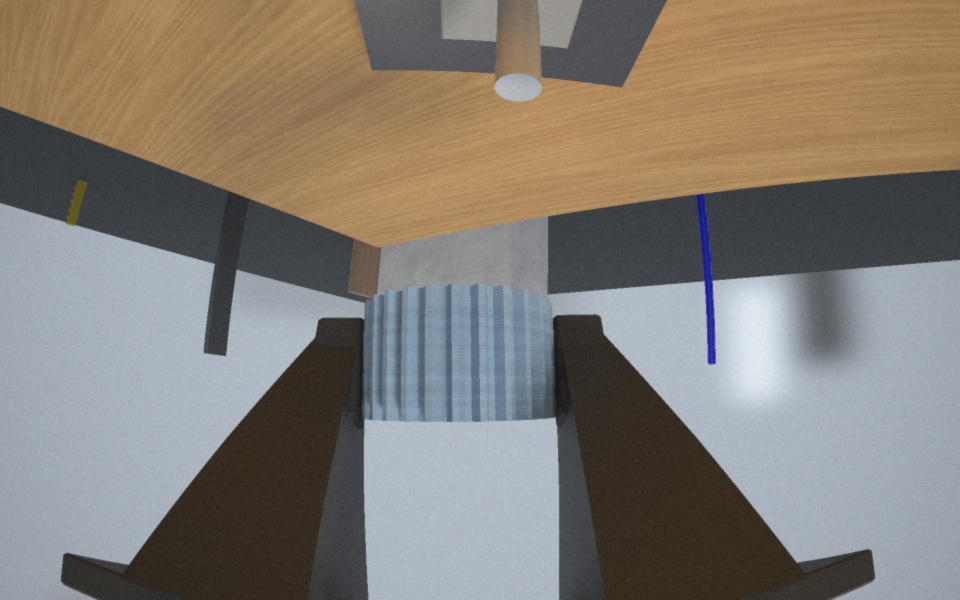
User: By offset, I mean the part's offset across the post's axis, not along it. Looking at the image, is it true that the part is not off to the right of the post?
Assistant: Yes
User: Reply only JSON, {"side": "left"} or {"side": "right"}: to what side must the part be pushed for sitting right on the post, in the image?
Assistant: {"side": "right"}
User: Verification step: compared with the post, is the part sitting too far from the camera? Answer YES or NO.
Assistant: YES
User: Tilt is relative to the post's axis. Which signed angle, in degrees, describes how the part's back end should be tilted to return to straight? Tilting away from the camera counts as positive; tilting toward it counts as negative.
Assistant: +2.2°
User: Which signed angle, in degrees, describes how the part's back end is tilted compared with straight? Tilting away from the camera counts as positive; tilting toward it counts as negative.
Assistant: -2.2°
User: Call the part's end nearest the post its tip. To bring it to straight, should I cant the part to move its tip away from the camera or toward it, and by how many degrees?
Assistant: Tip toward the camera, 2.2°
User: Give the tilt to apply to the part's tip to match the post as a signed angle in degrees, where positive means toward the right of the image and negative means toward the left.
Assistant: +3.2°
